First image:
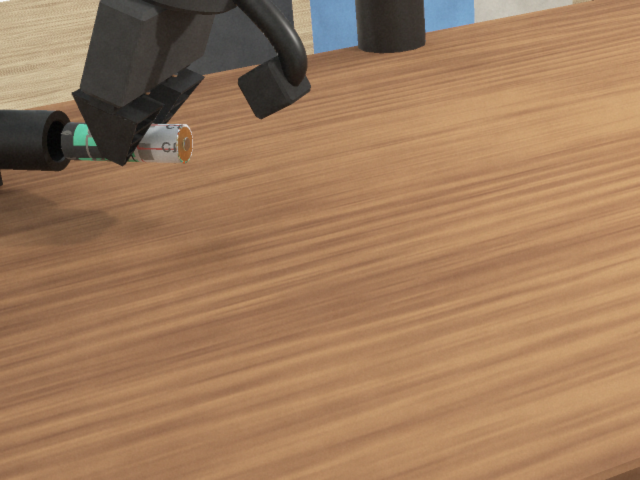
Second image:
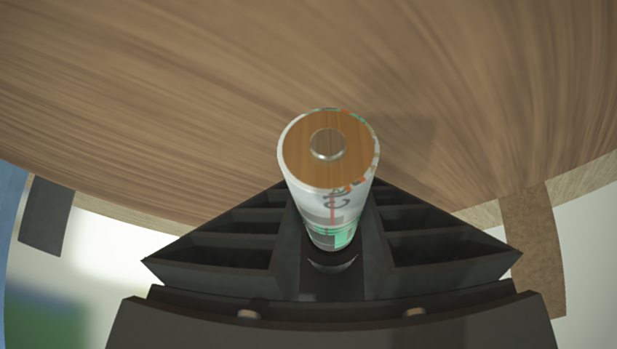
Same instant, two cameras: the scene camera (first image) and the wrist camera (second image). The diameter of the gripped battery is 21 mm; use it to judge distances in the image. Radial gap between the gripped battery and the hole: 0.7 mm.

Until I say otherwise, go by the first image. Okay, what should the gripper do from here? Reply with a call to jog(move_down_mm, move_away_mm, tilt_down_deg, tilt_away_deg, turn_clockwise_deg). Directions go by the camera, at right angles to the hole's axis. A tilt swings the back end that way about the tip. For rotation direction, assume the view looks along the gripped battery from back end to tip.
jog(0.1, 0.2, 0, 0, 0)
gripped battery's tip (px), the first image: (70, 141)
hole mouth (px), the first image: (58, 140)
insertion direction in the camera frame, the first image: [-0.95, -0.05, 0.32]
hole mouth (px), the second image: (331, 232)
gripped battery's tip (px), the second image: (331, 228)
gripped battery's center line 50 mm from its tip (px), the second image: (329, 185)
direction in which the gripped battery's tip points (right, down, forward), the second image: [0.10, 0.44, 0.89]
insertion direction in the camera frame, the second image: [0.09, 0.44, 0.89]
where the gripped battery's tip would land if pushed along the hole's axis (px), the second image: (331, 232)
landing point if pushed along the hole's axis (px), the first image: (58, 140)

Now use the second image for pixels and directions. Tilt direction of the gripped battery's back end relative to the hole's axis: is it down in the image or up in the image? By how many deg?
0°
